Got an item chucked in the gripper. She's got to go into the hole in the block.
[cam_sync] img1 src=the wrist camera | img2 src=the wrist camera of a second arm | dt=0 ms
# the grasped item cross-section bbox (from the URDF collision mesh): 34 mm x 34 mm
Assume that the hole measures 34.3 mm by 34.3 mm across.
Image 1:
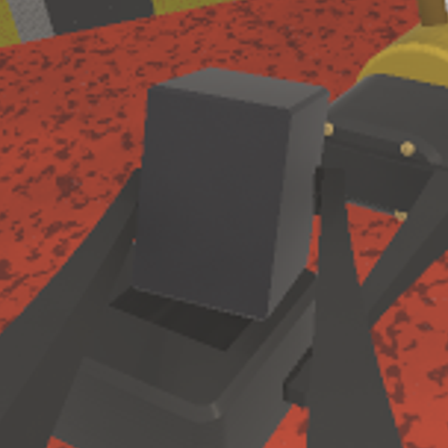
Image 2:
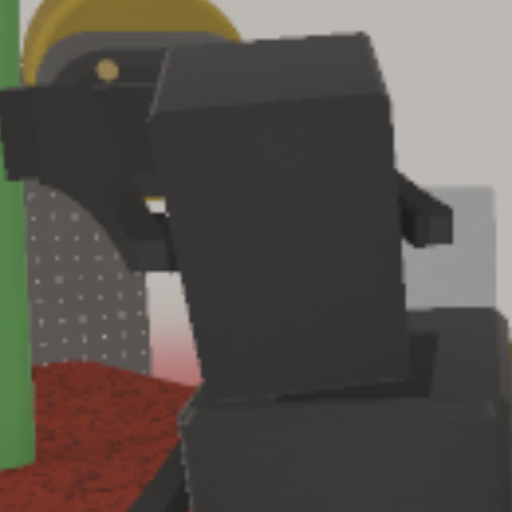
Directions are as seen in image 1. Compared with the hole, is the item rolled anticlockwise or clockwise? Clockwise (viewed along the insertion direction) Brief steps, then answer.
Across its leading end, its midline runs from [167, 264] to [283, 292]
Matched to the hole, that would run from [173, 260] to [279, 297]
So it's rolled about 11° anticlockwise
=> Anticlockwise

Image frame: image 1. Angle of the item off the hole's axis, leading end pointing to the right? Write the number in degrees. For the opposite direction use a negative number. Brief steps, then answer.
Leading end at [224, 278]
50 mm back along its center line: [245, 86]
If it were straight, that would be at [219, 98]
The difference has a component of 27.3 px to the right
At about 4.31 px/mm, that's 27.3 / 4.31 = 6.3 mm
Its rear end leans asin(6.3 / 50) = 7° that way, so its leading end points to the left
=> -7

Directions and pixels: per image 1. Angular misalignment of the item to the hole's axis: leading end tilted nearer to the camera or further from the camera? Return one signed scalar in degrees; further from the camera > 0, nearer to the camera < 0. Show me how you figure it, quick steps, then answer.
If it were straight, the item would be seen about 52° from end-on
It's seen about 64° from end-on
Its rear end leans 64 - 52 = 12° further from the camera, so its leading end points nearer to the camera
=> -12

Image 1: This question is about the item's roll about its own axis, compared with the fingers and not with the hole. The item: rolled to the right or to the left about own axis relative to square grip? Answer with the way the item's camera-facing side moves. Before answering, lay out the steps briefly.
Across its leading end, its midline runs from [167, 264] to [283, 292]
Square in the fingers, that would run from [162, 270] to [286, 286]
So it's rolled about 14° to the left
=> Left

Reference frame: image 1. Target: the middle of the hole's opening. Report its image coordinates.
[205, 287]

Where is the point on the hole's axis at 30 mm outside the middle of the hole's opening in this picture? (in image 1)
[201, 187]

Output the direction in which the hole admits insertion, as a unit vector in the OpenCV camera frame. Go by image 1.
[-0.03, 0.92, 0.40]

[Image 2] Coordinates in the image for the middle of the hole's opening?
[341, 364]

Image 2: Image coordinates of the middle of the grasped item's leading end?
[307, 341]

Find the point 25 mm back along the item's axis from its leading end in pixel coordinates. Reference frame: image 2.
[289, 216]

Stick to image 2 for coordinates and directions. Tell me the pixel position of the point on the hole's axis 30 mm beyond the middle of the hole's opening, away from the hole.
[327, 202]

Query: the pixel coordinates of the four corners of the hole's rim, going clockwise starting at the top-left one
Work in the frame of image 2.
[267, 336], [439, 331], [429, 397], [225, 403]

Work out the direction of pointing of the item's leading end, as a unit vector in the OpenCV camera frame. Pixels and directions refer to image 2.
[0.03, 0.83, 0.55]

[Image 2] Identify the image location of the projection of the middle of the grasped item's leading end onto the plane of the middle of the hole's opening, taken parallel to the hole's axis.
[309, 365]

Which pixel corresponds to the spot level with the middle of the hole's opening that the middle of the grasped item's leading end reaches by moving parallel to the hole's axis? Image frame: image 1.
[225, 293]

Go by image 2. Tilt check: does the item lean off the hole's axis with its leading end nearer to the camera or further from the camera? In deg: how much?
13° further

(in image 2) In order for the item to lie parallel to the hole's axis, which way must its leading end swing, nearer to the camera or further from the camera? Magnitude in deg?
13° nearer
